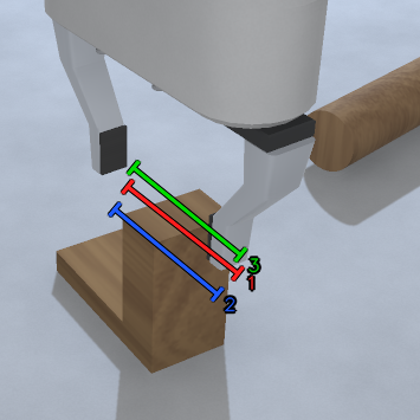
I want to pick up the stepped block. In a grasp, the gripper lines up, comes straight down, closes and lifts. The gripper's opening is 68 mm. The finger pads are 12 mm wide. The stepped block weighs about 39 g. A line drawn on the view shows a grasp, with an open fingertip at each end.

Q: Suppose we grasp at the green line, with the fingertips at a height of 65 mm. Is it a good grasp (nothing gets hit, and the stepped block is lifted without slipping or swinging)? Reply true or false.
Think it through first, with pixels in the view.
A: Open fingertips: (133, 167) and (240, 254)
Way in: clear.
Between the pads: nothing. They close 3 mm short of it.
Answer: false
